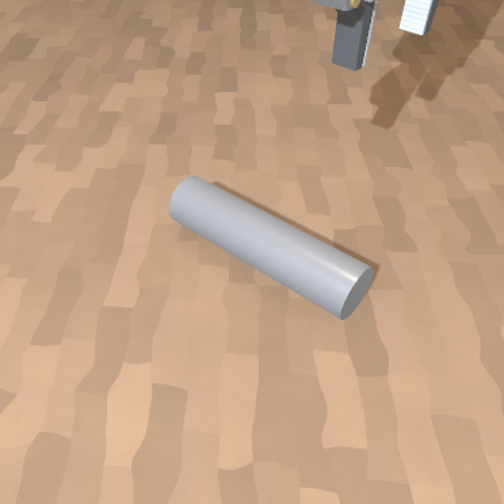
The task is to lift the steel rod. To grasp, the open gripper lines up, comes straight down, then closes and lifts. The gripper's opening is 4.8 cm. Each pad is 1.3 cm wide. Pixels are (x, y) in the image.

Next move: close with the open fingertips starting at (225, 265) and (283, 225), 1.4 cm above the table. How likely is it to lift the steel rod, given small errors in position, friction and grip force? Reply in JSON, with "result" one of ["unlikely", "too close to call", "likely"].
{"result": "too close to call"}
